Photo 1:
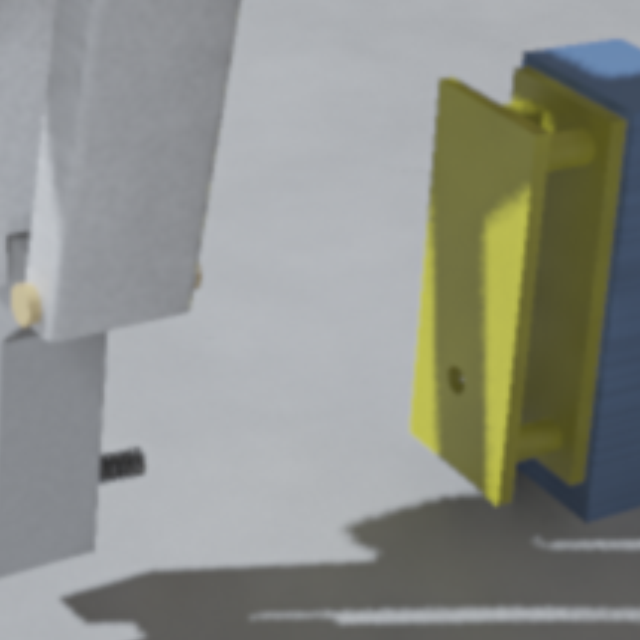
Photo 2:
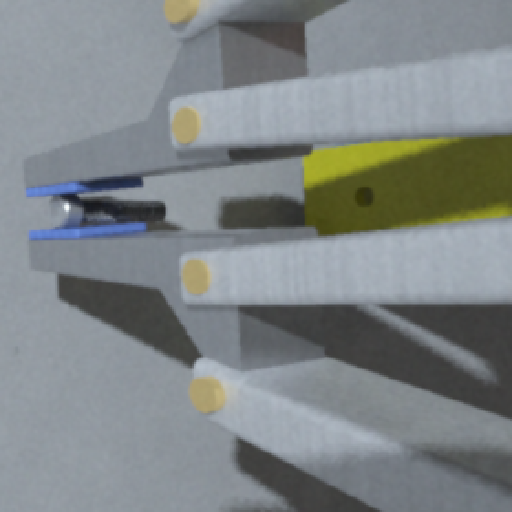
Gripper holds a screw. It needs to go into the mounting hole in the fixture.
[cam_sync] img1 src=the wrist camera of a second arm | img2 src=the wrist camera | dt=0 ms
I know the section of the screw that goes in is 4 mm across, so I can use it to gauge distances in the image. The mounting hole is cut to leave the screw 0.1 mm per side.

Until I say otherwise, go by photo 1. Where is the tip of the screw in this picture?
(141, 461)
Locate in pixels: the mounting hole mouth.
(455, 380)
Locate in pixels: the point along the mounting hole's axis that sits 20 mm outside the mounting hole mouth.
(334, 409)
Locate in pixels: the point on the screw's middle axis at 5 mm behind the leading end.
(104, 469)
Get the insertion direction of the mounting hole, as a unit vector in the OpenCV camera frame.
[0.81, -0.14, 0.57]
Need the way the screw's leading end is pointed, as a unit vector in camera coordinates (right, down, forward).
[0.84, -0.12, 0.53]
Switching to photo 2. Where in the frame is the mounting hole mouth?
(364, 196)
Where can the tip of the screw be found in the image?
(159, 211)
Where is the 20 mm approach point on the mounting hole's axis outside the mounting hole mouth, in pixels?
(286, 200)
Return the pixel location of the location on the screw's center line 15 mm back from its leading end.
(88, 211)
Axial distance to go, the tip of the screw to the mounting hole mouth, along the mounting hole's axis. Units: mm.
49.4 mm
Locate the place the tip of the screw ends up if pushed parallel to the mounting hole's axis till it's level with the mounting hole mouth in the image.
(364, 201)
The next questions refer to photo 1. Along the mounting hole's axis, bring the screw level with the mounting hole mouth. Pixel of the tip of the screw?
(459, 383)
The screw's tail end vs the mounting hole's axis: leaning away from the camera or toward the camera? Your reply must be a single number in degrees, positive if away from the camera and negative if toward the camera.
+2
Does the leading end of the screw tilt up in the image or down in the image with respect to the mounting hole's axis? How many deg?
1° down
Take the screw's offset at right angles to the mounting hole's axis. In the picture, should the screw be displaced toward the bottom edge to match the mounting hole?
No
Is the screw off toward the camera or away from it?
toward
